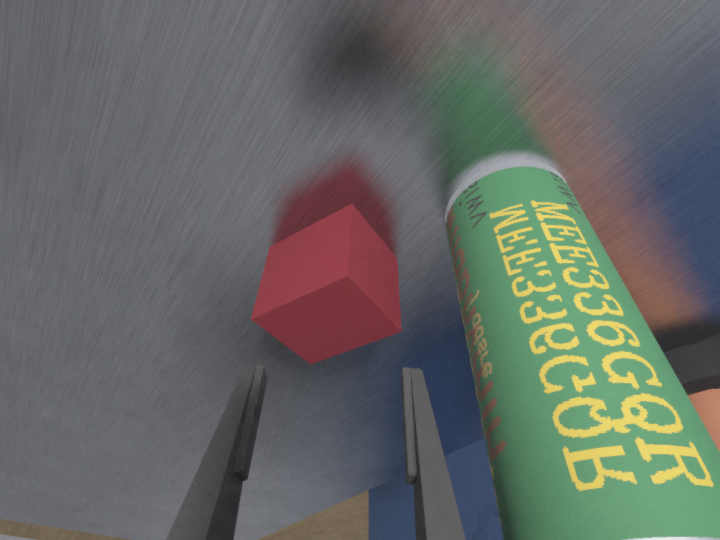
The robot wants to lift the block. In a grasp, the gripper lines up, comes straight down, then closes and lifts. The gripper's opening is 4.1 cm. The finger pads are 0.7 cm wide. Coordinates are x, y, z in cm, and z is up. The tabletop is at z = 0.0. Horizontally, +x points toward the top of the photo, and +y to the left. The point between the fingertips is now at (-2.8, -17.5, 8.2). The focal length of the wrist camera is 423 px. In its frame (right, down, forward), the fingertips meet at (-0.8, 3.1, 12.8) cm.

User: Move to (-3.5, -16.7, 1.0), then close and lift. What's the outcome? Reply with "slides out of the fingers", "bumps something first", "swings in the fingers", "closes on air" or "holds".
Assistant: bumps something first
